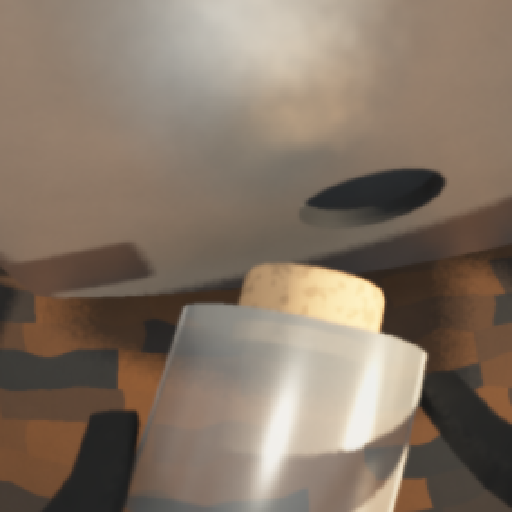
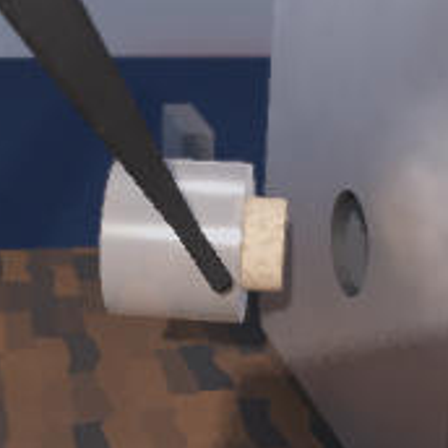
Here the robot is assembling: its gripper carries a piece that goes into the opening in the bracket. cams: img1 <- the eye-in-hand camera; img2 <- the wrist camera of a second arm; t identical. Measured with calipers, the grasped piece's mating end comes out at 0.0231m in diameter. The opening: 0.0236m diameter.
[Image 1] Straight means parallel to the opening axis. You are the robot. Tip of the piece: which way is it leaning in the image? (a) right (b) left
a
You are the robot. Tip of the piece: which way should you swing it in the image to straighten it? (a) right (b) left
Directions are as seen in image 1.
b
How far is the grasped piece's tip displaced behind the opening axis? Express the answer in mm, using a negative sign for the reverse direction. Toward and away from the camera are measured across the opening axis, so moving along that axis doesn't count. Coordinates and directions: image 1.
1.3
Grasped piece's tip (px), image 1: (315, 285)
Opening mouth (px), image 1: (372, 201)
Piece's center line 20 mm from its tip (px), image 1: (286, 402)
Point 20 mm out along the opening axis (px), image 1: (395, 315)
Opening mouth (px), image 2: (348, 243)
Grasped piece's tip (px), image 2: (284, 245)
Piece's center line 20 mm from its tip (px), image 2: (203, 240)
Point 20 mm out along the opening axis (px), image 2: (267, 247)
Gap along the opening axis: 12.2 mm
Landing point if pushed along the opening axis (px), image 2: (331, 243)
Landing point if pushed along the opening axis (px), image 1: (305, 218)
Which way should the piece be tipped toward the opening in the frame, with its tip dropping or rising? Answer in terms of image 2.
rising
